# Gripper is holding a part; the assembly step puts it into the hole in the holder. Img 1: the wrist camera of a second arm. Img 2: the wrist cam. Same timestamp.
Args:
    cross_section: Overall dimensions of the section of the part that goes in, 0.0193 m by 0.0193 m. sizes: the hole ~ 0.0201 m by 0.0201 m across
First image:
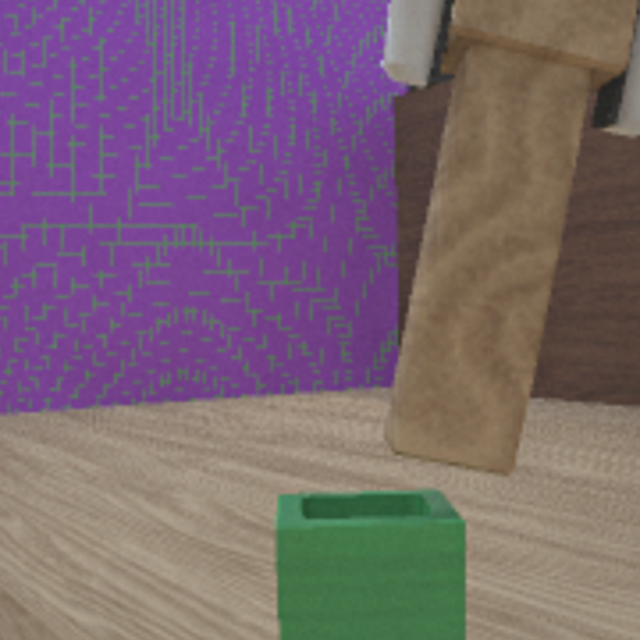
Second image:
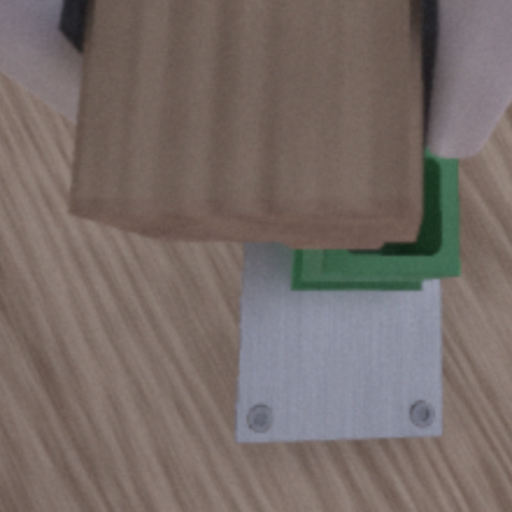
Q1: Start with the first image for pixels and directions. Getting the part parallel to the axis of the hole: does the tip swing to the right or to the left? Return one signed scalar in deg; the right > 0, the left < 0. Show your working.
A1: Tip at (445, 457)
50 mm back along its center line: (507, 148)
If it were straight, that would be at (438, 140)
The difference has a component of 68.4 px to the right
At about 6.33 px/mm, that's 68.4 / 6.33 = 10.8 mm
Its rear end leans asin(10.8 / 50) = 12° that way, so its tip points to the left
Answer: 12
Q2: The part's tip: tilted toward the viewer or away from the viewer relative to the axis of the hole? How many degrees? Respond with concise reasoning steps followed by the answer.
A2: If it were straight, the part would be seen about 82° from end-on
It's seen about 84° from end-on
Its rear end leans 84 - 82 = 2° away from the viewer, so its tip points toward the viewer
Answer: Toward, 2 degrees
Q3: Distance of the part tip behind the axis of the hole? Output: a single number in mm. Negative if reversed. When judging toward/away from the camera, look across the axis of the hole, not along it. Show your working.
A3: The first image: tip at (445, 457), hole at (364, 505)
The second image: tip at (335, 198), hole at (393, 204)
Let g be the gap along the axis, d the offset away from the first image's camera, and s the offset to the right in the first image
s ≈ 12.8 mm
In the first image it looks 7.3 mm out along the axis: 0.98 g + 0.18 d - 0.01 s = 7.3
In the second image it looks -6.6 mm across the axis (down is positive): 0.81 d - 0.59 s = -6.6
Solving: g = 7.4 mm, d = 1.2 mm
Answer: 1.2
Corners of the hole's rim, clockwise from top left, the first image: (301, 496), (420, 493), (436, 515), (301, 519)
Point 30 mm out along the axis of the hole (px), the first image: (360, 315)
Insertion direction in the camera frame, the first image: [0.02, 0.99, 0.11]
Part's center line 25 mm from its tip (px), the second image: (323, 176)
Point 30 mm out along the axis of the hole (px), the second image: (432, 182)
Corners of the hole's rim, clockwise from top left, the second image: (344, 153), (440, 157), (442, 256), (343, 254)
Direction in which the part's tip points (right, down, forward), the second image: [0.00, 0.23, 0.97]
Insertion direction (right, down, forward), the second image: [-0.22, 0.23, 0.95]
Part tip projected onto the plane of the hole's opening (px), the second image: (329, 202)
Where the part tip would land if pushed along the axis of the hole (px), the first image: (445, 503)
